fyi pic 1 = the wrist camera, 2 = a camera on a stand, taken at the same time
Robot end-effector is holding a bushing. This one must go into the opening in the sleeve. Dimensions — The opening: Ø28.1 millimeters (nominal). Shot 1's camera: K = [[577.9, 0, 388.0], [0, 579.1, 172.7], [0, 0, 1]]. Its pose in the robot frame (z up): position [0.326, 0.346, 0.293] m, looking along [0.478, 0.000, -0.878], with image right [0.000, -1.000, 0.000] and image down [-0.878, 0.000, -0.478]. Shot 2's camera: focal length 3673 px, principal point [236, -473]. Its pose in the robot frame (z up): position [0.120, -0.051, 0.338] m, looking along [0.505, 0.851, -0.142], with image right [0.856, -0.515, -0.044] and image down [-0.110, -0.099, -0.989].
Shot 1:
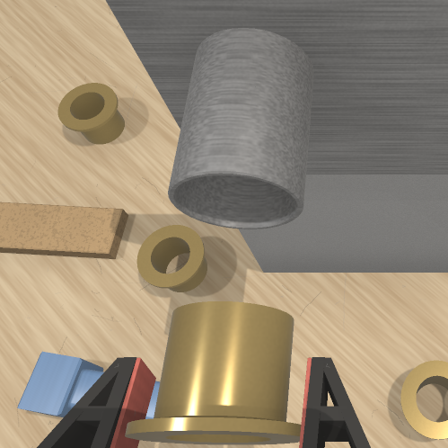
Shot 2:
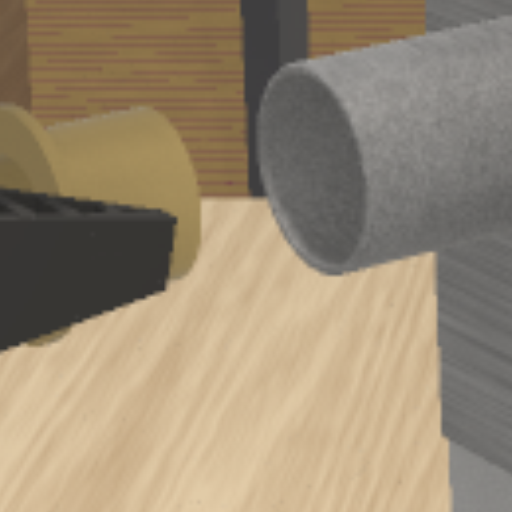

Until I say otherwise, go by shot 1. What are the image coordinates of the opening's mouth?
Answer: [237, 204]
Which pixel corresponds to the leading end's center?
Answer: [234, 318]
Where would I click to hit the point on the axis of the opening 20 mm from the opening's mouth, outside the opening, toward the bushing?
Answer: [225, 288]
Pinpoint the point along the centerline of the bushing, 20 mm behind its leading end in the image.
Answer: [221, 424]
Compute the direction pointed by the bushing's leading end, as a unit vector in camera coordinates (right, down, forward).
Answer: [0.00, -0.88, 0.48]
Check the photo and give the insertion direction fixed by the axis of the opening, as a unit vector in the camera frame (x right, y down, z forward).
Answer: [0.00, -0.88, 0.48]
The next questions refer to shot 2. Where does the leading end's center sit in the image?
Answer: [157, 193]
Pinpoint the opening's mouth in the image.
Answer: [311, 169]
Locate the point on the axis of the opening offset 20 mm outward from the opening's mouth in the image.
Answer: [190, 198]
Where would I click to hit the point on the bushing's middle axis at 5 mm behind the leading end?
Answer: [125, 200]
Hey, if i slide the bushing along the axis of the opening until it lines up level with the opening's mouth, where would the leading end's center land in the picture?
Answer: [324, 154]
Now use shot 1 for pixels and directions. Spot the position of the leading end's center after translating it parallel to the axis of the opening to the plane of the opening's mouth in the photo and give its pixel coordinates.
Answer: [249, 198]
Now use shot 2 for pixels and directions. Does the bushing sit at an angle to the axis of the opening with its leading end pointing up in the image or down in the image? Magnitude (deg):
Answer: 0°
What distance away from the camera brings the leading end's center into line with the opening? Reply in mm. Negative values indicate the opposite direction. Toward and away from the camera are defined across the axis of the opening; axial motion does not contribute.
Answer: +4.6
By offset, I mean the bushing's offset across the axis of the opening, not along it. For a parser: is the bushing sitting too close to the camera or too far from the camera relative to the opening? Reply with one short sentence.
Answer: It is too close to the camera.
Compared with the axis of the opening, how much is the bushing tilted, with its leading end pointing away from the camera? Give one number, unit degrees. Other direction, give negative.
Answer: 0
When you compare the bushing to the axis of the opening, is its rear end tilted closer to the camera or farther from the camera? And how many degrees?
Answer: 0°
